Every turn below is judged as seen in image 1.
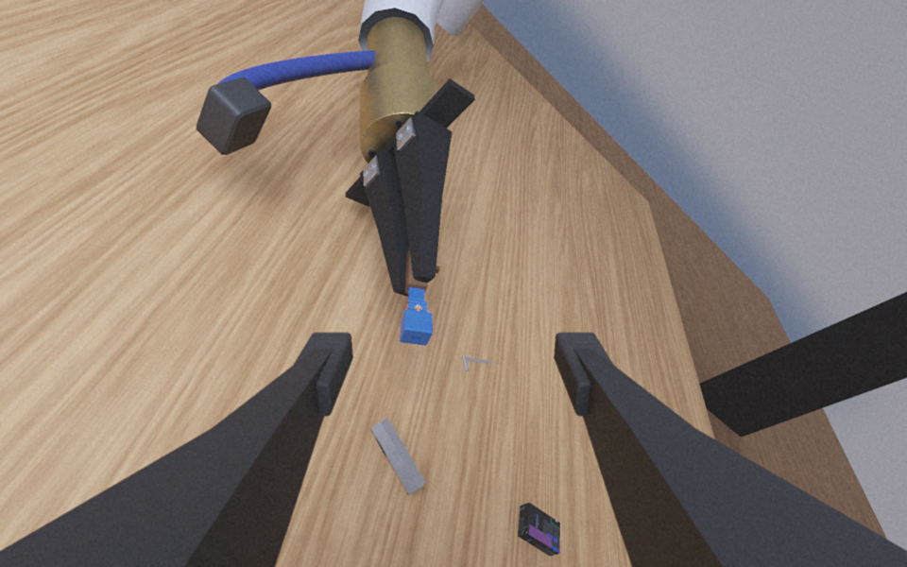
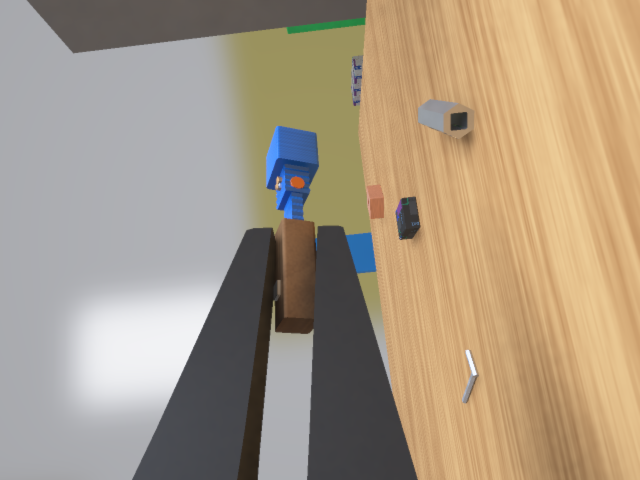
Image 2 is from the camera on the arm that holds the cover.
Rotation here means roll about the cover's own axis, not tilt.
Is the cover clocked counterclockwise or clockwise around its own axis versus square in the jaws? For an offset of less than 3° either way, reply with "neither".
Counterclockwise
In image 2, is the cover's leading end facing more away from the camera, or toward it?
Away
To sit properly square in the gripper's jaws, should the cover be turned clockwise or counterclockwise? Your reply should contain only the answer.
Clockwise
